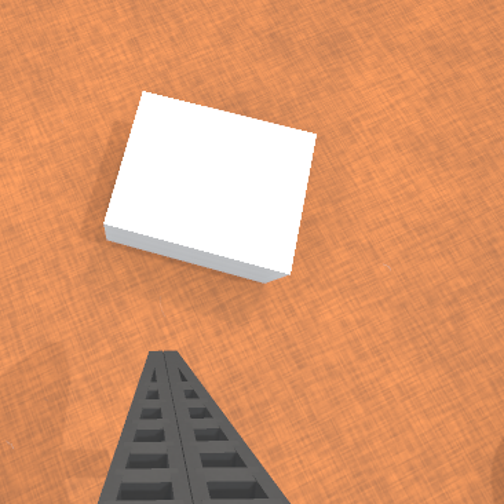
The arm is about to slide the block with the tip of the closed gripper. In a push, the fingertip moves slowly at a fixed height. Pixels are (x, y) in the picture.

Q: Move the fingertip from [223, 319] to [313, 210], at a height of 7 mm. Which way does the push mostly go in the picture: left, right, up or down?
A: up

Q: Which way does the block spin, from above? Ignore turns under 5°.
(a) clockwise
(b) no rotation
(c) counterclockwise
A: c
